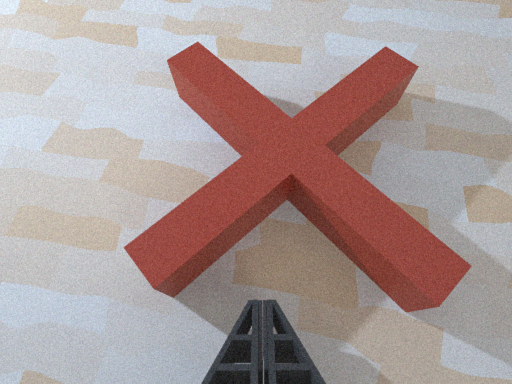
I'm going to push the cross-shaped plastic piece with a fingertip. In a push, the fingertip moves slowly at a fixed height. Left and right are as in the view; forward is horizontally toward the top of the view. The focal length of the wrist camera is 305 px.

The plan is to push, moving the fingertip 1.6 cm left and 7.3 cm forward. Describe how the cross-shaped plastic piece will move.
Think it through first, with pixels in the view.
The push goes from [262, 309] to [229, 158].
In the view, it goes mostly up.
The center of mass is at [289, 160].
The push's line passes left of the center of mass.
Pushing up, left of the center of mass, turns it clockwise.
Answer: It slides, and turns clockwise by about 25° (seen from above).

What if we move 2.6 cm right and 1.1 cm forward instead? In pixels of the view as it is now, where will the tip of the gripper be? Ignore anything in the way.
[322, 281]

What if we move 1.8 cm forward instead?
[262, 264]
